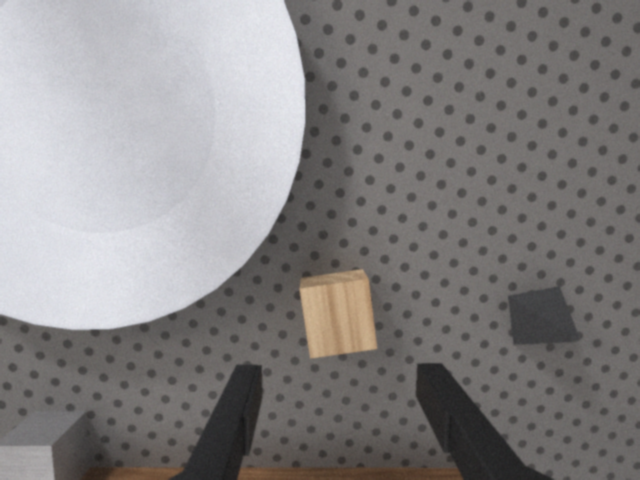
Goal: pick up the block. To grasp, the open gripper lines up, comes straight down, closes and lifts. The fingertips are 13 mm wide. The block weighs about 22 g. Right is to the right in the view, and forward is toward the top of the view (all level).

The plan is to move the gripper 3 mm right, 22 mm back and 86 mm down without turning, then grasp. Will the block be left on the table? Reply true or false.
false
